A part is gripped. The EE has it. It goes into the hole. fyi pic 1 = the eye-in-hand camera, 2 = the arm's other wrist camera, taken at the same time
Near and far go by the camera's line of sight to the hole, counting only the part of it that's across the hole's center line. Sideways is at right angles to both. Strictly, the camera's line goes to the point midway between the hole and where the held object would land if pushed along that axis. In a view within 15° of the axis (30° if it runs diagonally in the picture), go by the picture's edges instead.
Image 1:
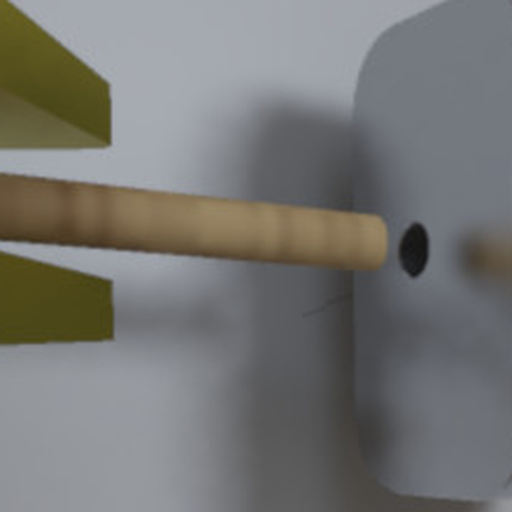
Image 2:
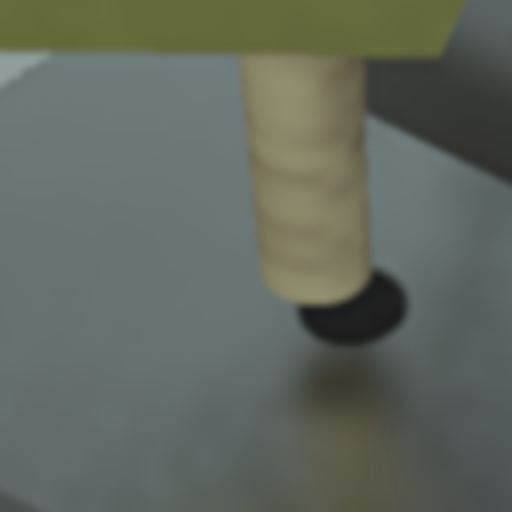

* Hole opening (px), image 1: (413, 250)
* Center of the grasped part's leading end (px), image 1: (376, 243)
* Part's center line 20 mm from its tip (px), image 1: (214, 228)
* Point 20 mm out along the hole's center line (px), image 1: (269, 232)
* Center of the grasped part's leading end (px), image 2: (317, 269)
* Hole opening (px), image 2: (353, 304)
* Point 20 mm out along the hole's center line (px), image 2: (327, 130)
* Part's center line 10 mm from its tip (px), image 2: (310, 172)
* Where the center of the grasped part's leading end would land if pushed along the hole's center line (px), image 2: (327, 327)
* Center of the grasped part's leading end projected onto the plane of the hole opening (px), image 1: (424, 249)
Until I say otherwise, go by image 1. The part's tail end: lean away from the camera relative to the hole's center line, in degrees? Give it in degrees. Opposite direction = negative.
5
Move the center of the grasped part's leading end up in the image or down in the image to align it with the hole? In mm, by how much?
0.2 mm down
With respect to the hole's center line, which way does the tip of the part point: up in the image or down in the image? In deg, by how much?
1° up
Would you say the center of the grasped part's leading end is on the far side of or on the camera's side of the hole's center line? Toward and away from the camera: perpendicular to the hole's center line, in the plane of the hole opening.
Camera's side
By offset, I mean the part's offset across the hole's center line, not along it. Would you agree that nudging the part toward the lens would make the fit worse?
Yes
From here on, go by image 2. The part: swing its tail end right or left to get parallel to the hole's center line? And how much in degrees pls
3° left
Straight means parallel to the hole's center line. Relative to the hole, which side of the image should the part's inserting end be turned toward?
Right
